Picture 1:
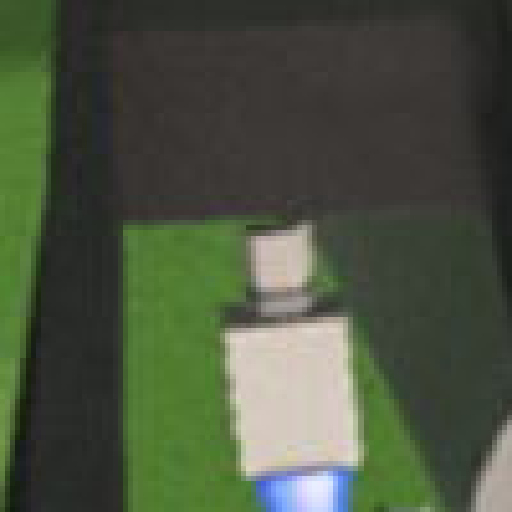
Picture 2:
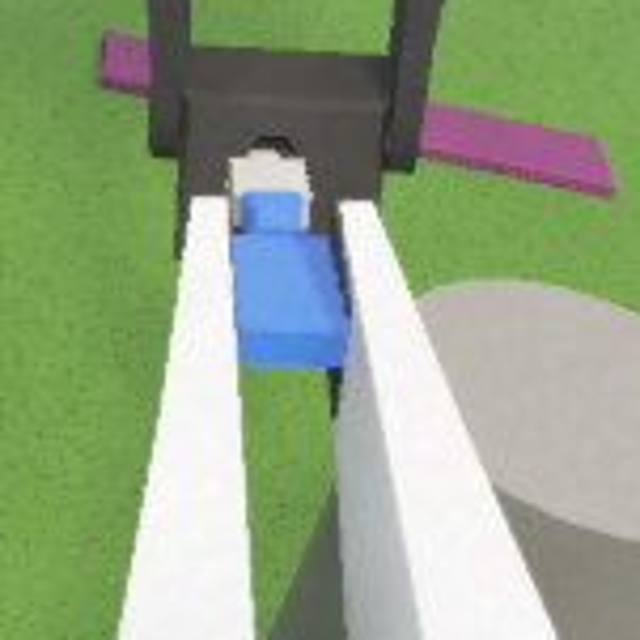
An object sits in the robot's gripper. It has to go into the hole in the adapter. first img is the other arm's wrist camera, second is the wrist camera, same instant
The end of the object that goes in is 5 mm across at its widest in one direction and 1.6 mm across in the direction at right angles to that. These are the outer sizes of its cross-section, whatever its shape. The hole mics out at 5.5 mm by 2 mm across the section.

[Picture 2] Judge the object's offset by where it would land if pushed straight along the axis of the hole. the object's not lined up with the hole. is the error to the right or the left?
to the left
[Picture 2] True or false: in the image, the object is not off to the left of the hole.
False
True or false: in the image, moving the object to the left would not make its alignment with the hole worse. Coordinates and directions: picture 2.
False
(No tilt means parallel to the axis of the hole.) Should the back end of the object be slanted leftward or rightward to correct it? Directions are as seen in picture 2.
It should be slanted leftward.
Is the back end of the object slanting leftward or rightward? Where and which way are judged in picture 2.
It slants rightward.
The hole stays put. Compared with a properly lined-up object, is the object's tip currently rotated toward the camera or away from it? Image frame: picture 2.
The tip is rotated 7.0° away from the camera.
